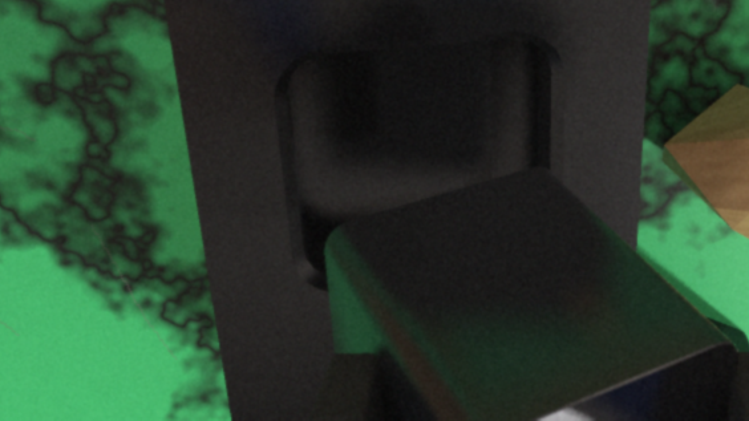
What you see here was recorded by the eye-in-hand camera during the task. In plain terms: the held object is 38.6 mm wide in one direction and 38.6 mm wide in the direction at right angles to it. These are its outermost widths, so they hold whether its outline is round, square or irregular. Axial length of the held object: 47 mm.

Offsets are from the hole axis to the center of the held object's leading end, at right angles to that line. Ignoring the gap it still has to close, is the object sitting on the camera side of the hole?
No
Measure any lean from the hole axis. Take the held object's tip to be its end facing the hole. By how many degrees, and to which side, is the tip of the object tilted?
17° to the left
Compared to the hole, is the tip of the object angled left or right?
Left.
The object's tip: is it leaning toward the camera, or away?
toward
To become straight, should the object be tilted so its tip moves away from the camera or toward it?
It should be tilted so its tip moves away from the camera.
